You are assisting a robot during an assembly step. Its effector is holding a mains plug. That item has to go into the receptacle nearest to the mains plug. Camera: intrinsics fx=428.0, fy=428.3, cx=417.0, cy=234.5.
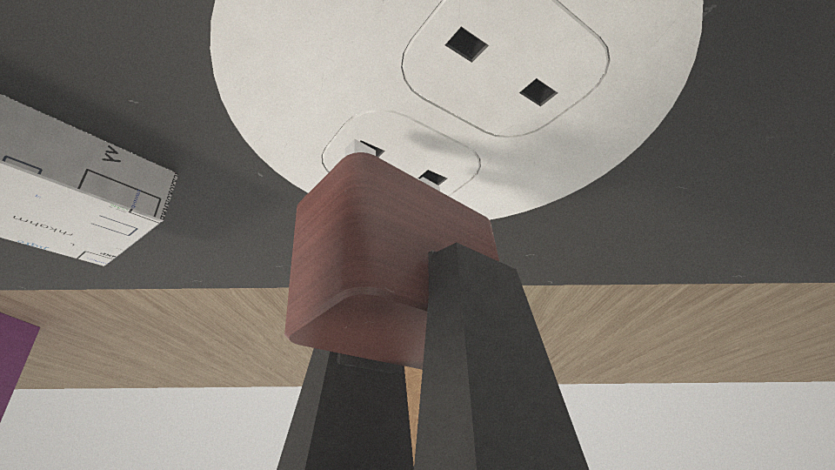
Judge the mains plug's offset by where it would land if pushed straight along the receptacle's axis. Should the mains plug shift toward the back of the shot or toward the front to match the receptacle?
Toward the back

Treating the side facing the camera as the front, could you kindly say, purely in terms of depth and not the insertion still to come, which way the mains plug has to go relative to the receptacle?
Toward the back

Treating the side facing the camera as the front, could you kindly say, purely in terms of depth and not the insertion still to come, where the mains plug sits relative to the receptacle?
In front of it

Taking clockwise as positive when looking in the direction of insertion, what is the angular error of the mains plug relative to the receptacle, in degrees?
7°

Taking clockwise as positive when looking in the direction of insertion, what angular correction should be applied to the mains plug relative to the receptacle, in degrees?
-7°

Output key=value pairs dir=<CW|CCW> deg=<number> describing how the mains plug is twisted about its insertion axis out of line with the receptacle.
dir=CW deg=7

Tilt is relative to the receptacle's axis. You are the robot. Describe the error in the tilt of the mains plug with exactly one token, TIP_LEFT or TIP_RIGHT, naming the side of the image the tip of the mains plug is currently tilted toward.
TIP_LEFT

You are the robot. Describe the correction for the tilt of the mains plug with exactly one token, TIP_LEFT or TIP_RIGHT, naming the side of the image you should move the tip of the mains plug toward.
TIP_RIGHT

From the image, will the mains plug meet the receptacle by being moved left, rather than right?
No

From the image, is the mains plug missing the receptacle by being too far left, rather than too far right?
Yes

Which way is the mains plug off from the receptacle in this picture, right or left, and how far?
Left, 1.9 mm

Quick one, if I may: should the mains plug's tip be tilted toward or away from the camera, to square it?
Toward
